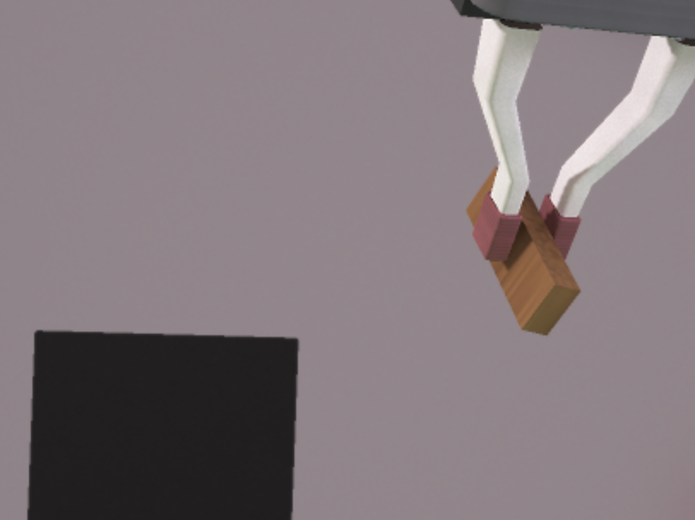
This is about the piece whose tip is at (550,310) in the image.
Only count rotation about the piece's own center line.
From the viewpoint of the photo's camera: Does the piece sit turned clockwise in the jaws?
Yes
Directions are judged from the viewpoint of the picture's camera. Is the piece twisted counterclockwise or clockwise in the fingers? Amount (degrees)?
Clockwise, 14°
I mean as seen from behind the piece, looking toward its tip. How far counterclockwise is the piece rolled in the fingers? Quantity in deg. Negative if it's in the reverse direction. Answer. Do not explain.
14
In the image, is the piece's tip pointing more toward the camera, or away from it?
Toward
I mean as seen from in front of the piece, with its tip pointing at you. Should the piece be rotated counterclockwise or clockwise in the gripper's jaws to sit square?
Counterclockwise
